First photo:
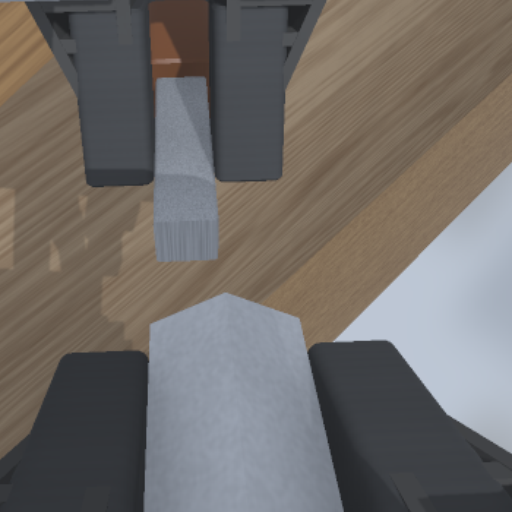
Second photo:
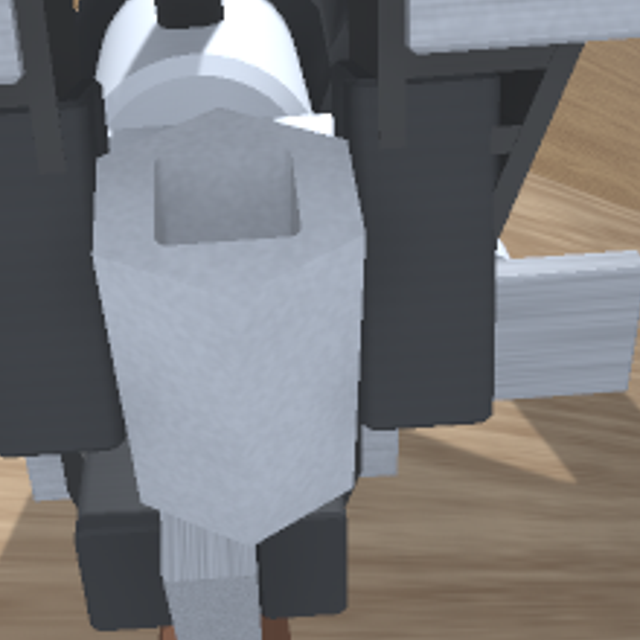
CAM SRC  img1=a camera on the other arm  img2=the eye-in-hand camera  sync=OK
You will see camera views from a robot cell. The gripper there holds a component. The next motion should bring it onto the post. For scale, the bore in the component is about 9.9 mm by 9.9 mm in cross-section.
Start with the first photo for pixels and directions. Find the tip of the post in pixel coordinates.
(186, 241)
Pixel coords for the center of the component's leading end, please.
(224, 345)
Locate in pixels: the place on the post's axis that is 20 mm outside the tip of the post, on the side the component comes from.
(191, 370)
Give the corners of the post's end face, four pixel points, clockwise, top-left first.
(152, 222), (219, 219), (218, 259), (156, 262)
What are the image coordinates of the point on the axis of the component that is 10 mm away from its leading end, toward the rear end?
(231, 421)
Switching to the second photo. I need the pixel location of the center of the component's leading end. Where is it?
(243, 449)
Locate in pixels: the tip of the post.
(207, 535)
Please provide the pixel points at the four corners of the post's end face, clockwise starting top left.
(160, 498), (251, 491), (257, 575), (162, 582)
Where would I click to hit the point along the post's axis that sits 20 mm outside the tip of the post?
(192, 431)
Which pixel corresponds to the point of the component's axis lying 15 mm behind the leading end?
(235, 331)
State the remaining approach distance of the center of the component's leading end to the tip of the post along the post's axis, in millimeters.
16.7 mm
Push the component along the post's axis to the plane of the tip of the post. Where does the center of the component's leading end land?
(250, 534)
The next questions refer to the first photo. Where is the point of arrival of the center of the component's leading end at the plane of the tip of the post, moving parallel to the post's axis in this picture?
(215, 241)
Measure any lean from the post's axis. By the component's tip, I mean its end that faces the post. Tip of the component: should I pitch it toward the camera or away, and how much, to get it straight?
Toward, 7.2°
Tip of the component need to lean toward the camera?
Yes
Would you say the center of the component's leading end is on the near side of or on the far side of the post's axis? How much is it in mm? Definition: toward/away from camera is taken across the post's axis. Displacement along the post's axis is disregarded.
0.4 mm to the far side
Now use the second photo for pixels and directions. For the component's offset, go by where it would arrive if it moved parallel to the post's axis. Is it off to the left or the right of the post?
right
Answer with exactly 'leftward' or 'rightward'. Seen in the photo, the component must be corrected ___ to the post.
leftward
